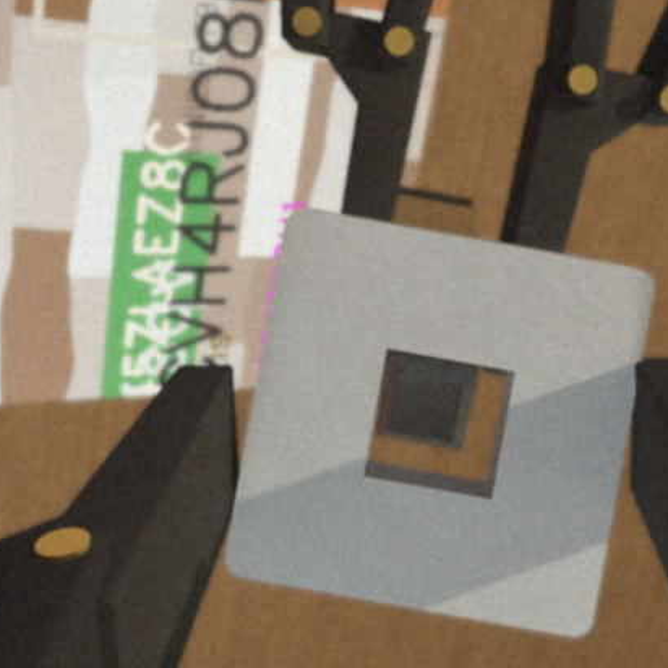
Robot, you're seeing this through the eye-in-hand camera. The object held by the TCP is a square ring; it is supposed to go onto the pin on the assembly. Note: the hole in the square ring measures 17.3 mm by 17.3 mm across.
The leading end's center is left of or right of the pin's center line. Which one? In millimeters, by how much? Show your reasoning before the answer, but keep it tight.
Leading end at (436, 410), pin at (426, 408)
Gap along the axis ≈ 5.0 mm
Pushed straight on, it lands at (436, 396)
Its miss has a component of 9.5 px right
Scale that way ≈ 6.88 px/mm
Offset = 9.5 / 6.88 = 1.4 mm
=> right, 1.4 mm
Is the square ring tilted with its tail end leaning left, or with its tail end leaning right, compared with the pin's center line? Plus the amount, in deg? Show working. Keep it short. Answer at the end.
Leading end at (436, 410)
10 mm back along its center line: (440, 427)
If it were straight, that would be at (437, 442)
The difference has a component of 2.9 px right
At about 7.68 px/mm, that's 2.9 / 7.68 = 0.4 mm
Its tail end leans asin(0.4 / 10) = 2° that way, so its leading end points left
=> right, 2°
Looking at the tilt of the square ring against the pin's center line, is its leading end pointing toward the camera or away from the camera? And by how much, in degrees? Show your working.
If it were straight, the square ring would be seen about 24° from end-on
It's seen about 13° from end-on
Its tail end leans 24 - 13 = 11° toward the camera, so its leading end points away from the camera
=> away, 11°
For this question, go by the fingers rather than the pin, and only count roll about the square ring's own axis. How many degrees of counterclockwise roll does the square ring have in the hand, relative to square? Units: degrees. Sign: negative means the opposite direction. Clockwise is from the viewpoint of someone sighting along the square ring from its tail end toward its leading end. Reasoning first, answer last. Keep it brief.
Across its leading end, its midline runs from (262, 378) to (610, 441)
Square in the fingers, that would run from (259, 414) to (613, 406)
So it's rolled about 12° clockwise
=> -12
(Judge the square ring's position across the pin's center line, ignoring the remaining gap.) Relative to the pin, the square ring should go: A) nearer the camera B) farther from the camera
B
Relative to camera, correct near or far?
Far
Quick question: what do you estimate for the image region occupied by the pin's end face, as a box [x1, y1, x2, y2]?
[389, 372, 464, 443]
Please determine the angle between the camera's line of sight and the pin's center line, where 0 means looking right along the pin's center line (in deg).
24°
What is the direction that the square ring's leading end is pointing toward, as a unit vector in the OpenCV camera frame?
[0.00, -0.02, 1.00]
